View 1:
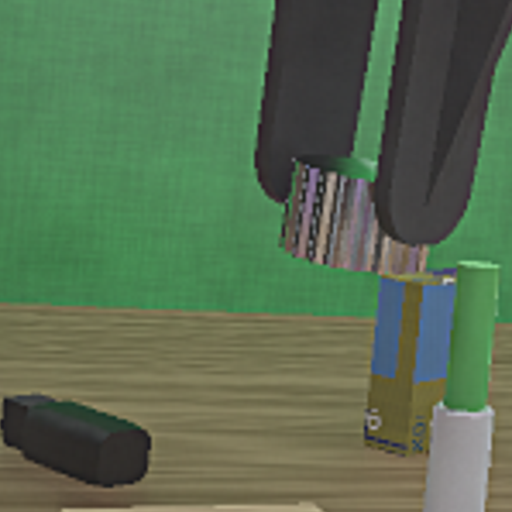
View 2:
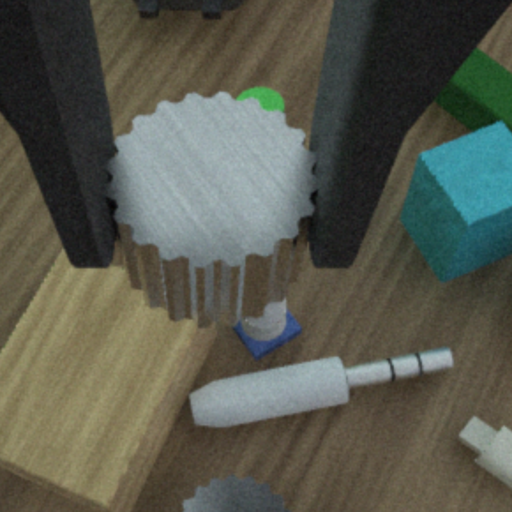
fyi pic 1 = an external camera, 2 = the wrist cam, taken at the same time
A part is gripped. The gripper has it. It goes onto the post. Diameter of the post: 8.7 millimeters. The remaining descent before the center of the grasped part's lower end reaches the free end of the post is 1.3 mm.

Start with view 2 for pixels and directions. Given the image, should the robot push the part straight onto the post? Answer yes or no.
No. Swing the part's upper end 5° left, pivoting on its bottom. Move the part 9.3 mm right and 28.6 mm away from the camera. Then slide it straight on.
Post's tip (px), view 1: (479, 264)
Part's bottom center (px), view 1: (353, 256)
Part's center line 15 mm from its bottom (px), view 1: (365, 180)
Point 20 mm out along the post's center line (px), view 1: (489, 166)
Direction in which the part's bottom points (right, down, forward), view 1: [-0.16, 0.98, 0.07]
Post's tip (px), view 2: (258, 106)
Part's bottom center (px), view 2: (212, 245)
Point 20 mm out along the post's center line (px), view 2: (256, 5)
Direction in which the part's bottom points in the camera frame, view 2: [0.00, 0.39, 0.92]
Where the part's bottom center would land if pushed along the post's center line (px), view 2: (212, 250)
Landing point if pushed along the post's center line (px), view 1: (352, 263)
